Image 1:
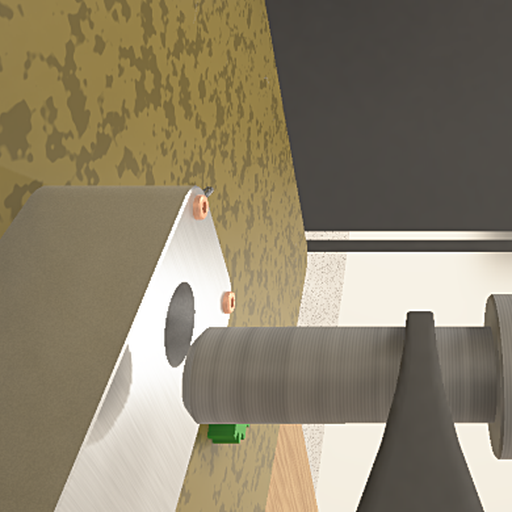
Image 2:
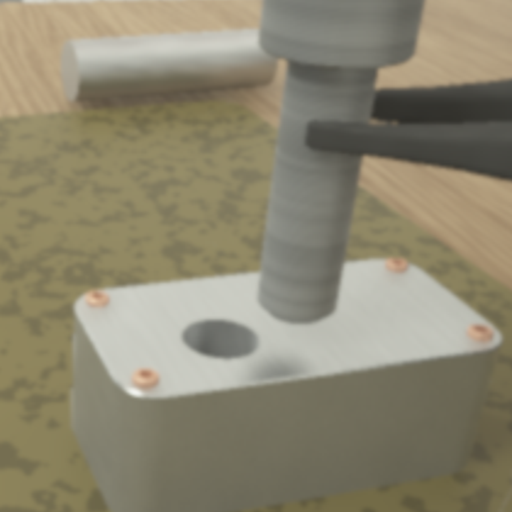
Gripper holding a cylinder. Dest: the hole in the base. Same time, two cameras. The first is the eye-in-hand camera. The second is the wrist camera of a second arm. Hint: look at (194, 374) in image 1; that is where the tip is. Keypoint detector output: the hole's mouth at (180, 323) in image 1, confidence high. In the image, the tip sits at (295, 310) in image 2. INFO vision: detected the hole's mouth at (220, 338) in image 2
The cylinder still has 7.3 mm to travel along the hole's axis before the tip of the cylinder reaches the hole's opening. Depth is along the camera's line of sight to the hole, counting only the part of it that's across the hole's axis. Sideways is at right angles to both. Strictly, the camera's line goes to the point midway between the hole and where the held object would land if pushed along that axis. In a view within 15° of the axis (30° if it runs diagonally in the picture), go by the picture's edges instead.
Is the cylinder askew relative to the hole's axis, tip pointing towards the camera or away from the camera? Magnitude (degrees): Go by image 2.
0.1° away
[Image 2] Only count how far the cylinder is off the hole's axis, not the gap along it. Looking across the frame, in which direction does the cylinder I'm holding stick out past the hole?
To the right.
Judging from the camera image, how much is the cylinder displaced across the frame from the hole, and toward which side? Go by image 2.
13.7 mm toward the right
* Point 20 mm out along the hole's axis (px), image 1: (284, 323)
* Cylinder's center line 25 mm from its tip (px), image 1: (340, 373)
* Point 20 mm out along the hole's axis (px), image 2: (230, 248)
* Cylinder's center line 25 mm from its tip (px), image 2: (313, 191)
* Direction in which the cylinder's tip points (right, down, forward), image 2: [-0.02, 0.86, 0.51]
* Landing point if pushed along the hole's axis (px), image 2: (290, 342)
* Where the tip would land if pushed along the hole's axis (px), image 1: (151, 374)
